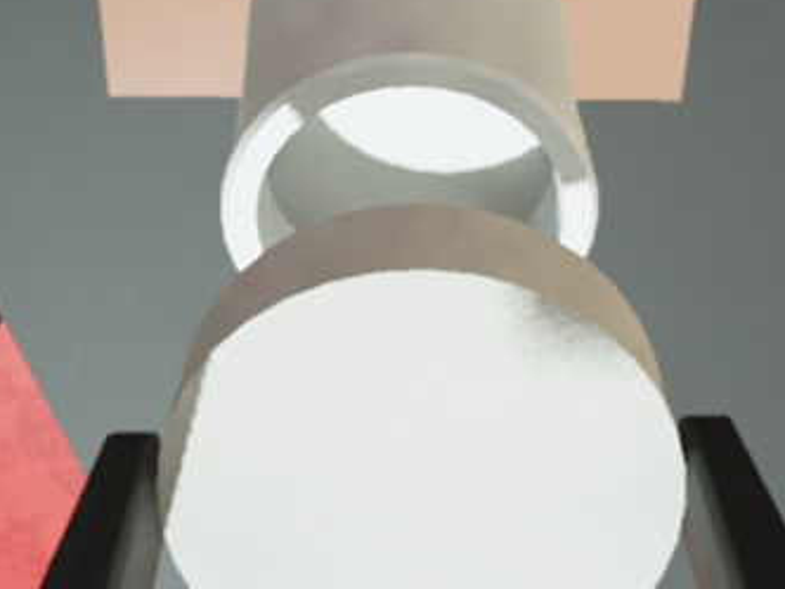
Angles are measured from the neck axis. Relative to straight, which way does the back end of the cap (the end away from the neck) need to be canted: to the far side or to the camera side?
Far side

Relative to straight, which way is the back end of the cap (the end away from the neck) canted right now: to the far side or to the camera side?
Camera side

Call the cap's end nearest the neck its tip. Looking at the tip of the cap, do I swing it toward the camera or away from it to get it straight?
Toward

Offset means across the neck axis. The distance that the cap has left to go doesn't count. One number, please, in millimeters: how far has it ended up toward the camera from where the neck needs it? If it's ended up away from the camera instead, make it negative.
-9.0 mm
